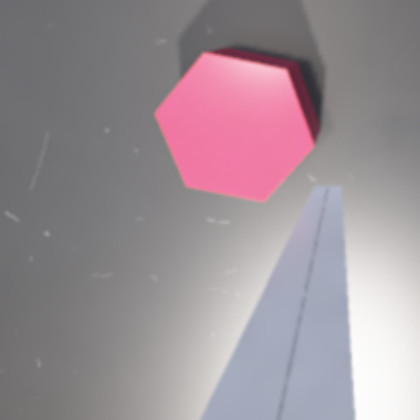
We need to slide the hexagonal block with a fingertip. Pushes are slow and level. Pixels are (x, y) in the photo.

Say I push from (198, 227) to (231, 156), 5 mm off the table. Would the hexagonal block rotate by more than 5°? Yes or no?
No
